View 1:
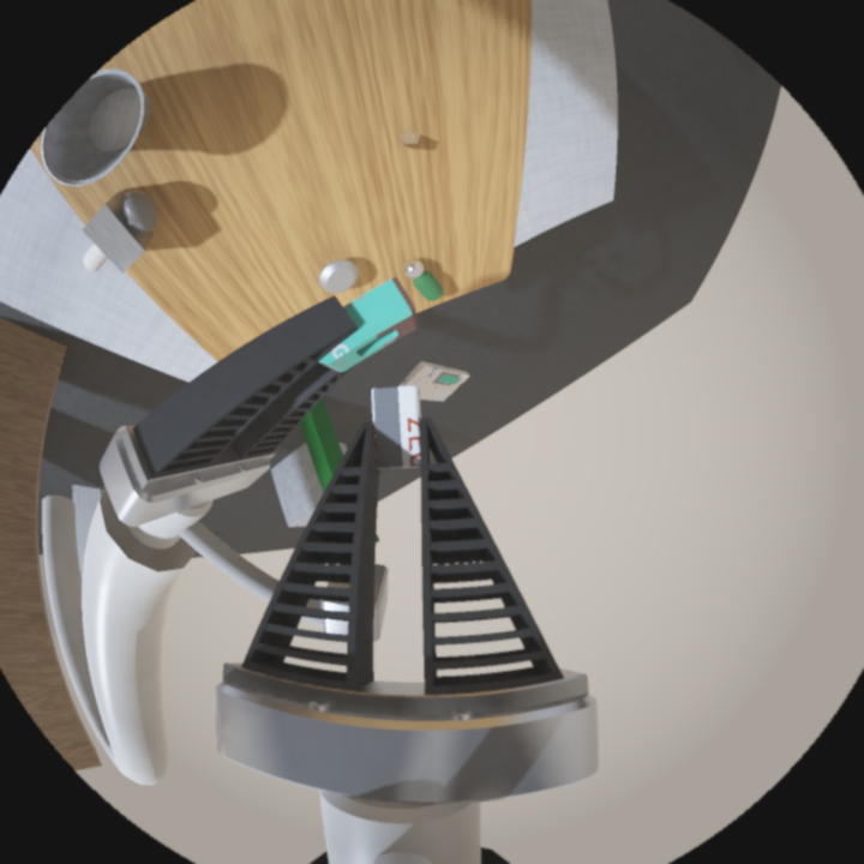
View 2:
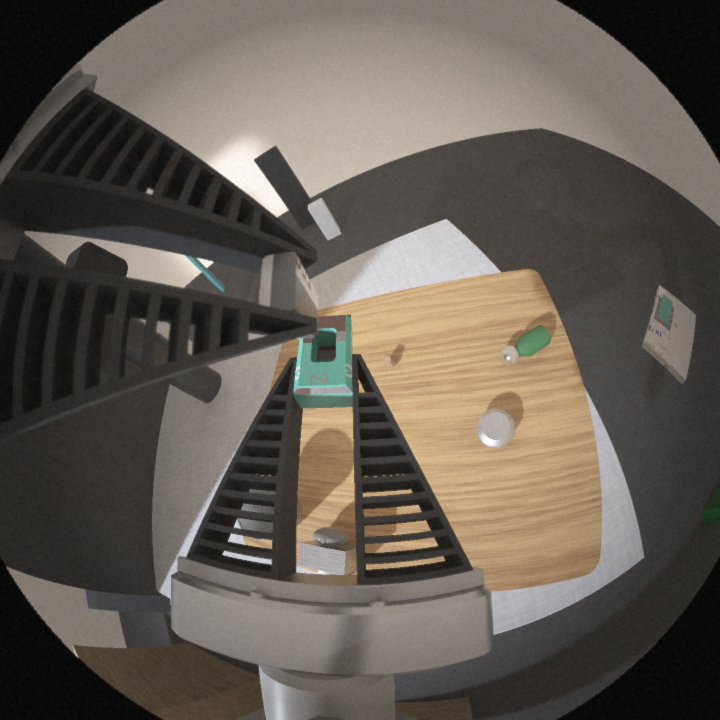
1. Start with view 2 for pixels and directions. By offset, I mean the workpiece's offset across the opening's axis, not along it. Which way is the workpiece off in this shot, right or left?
It's off to the left.

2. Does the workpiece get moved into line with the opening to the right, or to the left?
right

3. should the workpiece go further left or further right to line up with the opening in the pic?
further right

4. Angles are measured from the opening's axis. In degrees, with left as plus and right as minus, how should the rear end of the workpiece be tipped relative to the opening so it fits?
-8°

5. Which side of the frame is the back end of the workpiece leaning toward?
Left

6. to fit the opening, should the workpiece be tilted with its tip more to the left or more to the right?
left

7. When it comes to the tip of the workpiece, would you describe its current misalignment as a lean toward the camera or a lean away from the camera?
Away

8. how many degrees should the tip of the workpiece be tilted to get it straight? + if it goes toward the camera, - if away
+25°

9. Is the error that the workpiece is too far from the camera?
No

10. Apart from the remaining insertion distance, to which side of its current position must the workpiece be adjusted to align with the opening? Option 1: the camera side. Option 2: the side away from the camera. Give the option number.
2
